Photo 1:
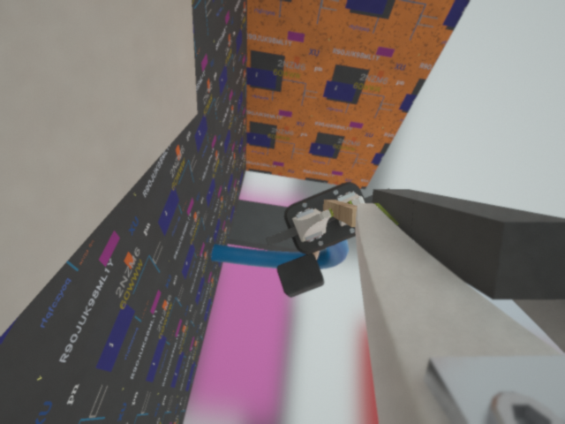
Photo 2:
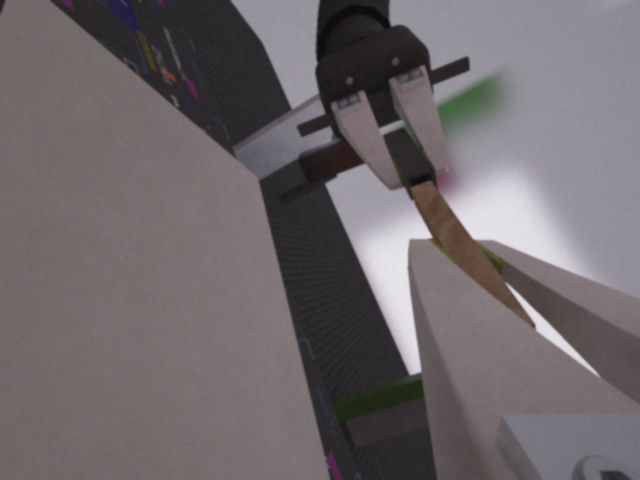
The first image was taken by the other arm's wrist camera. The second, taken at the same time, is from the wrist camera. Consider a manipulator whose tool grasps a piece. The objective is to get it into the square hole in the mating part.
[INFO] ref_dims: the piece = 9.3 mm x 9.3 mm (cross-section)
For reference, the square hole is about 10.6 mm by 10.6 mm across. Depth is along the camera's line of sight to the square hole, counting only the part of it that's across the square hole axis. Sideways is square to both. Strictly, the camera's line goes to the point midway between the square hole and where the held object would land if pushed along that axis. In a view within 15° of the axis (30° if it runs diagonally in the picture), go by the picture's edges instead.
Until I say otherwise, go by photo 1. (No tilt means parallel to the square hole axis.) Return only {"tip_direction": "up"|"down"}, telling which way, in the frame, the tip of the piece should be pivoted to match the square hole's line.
{"tip_direction": "down"}

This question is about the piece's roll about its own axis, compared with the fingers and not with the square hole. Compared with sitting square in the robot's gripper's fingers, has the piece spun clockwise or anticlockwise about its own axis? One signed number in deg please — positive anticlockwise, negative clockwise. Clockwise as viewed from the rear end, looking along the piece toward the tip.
23

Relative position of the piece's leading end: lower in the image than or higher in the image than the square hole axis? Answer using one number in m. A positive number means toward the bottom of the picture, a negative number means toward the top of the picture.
0.0105

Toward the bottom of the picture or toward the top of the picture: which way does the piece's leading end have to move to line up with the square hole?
Up

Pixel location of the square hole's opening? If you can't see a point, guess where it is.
(389, 206)

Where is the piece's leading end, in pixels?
(361, 218)

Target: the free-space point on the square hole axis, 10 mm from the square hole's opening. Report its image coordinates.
(380, 203)

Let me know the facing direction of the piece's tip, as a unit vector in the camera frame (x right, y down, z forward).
[0.03, 0.10, -0.99]

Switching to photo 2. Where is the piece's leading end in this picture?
(422, 193)

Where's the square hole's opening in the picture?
(422, 184)

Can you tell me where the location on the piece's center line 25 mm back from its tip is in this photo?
(438, 219)

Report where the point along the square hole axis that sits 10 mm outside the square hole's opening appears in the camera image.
(427, 193)

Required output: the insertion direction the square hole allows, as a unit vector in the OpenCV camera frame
[-0.01, -0.58, 0.81]

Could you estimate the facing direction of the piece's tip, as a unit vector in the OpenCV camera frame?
[0.02, -0.53, 0.85]

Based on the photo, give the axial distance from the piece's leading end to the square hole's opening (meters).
0.0240 m

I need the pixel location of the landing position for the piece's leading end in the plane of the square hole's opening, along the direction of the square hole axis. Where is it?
(410, 171)

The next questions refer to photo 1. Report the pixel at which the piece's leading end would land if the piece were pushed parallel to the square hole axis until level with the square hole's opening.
(377, 228)
